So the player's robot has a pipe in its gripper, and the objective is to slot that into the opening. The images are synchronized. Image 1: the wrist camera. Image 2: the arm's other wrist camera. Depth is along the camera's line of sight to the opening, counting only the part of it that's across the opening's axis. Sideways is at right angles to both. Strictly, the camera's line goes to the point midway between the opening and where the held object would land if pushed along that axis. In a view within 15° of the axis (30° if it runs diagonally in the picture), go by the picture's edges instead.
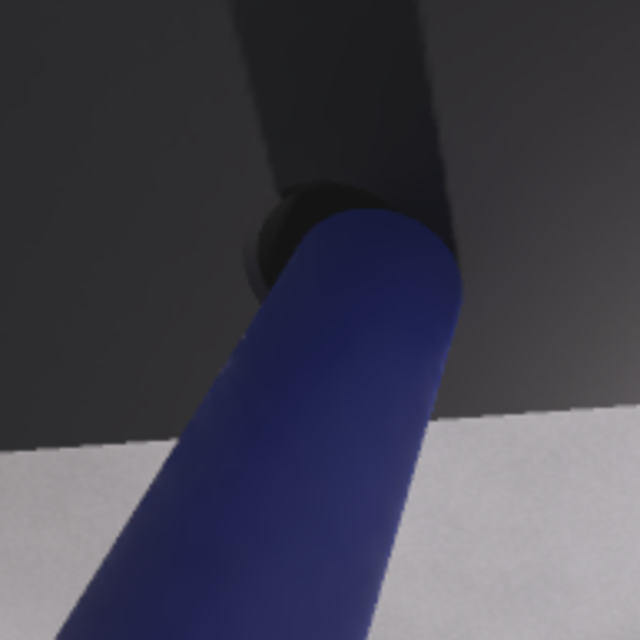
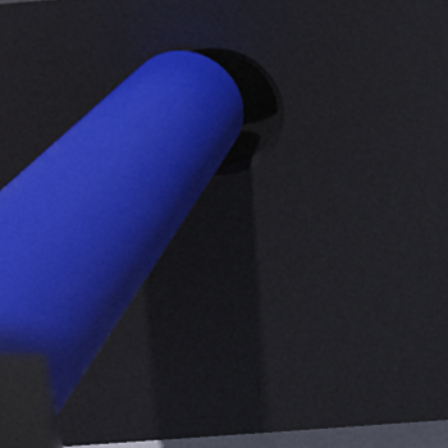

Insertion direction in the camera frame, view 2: [0.00, -0.32, 0.95]
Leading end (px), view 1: (378, 286)
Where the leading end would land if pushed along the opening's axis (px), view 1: (381, 281)
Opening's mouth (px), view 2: (216, 112)
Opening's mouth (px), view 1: (339, 271)
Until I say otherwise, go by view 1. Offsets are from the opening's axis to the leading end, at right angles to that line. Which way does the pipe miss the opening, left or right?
right
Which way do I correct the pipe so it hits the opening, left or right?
left
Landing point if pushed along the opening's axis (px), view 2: (186, 105)
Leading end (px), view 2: (185, 108)
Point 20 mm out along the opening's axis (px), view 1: (223, 411)
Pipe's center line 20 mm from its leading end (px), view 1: (316, 426)
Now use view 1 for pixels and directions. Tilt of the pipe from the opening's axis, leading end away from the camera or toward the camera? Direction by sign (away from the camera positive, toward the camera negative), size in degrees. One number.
5
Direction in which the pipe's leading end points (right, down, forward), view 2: [0.13, -0.32, 0.94]
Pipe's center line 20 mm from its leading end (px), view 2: (110, 195)
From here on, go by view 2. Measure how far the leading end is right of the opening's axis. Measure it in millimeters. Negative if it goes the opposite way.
-3
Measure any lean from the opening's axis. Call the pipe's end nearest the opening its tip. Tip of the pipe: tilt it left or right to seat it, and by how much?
Left by 6°
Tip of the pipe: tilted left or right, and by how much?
Right by 6°
